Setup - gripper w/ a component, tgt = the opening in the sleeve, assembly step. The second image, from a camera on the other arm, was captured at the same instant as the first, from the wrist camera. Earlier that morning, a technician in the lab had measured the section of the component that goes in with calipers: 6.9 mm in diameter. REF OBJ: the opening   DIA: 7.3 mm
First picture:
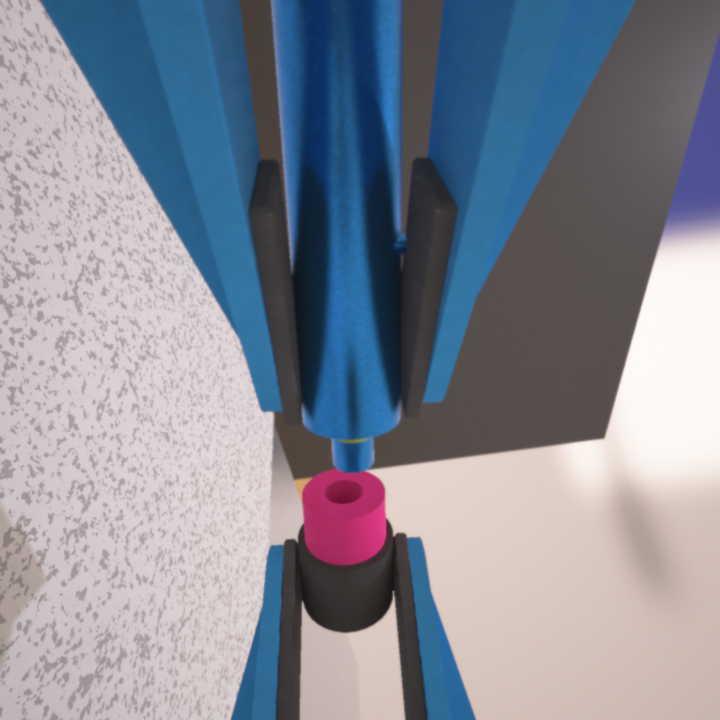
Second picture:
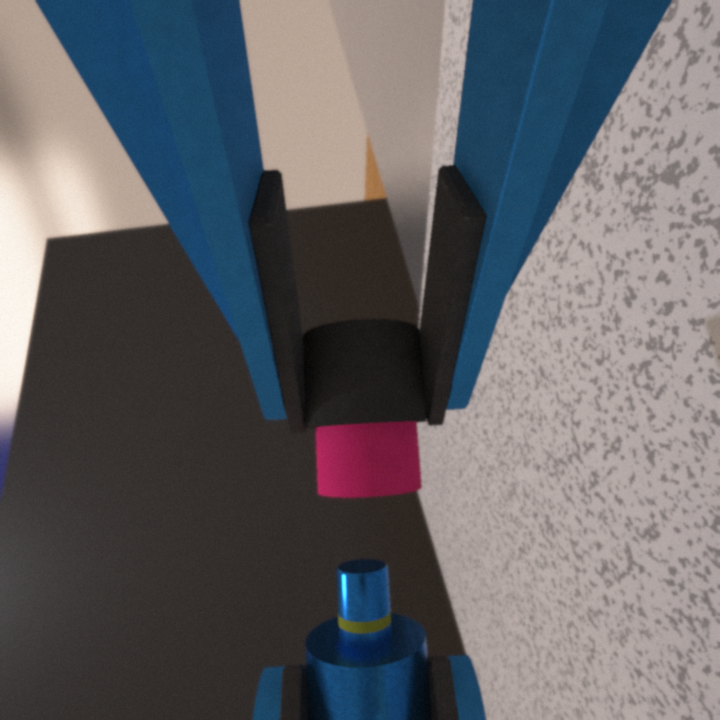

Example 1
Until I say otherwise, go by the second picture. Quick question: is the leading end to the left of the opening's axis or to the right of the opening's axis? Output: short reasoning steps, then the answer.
Leading end at (361, 565), opening at (369, 489)
Gap along the axis ≈ 9.3 mm
Pushed straight in, it lands at (358, 494)
Its miss has a component of 11.9 px to the left
Scale that way ≈ 6.89 px/mm
Offset = 11.9 / 6.89 = 1.7 mm
Answer: Left
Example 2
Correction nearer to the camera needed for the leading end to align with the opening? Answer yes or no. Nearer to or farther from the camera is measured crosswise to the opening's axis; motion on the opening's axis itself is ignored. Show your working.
The second picture: leading end at (361, 565), opening at (369, 489)
The first picture: leading end at (353, 462), opening at (343, 491)
Let g be the gap along the axis, d the offset away from the second picture's camera, and s the offset to the right in the second picture
s ≈ -1.7 mm
In the second picture it looks 9.8 mm out along the axis: 0.99 g - 0.12 d = 9.8
In the first picture it looks 4.6 mm out along the axis: 0.81 g + 0.58 d - 0.01 s = 4.6
Solving: g = 9.3 mm, d = -5.1 mm
Answer: No
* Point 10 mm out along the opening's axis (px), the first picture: (341, 444)
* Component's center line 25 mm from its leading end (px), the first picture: (348, 316)
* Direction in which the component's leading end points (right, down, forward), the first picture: [0.02, 0.95, 0.32]
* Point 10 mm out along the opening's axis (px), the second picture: (373, 560)
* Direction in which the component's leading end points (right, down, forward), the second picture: [-0.06, -0.98, 0.17]
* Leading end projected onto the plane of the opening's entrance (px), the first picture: (355, 508)
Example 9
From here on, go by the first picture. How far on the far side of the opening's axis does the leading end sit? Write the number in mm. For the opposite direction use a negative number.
-4.9
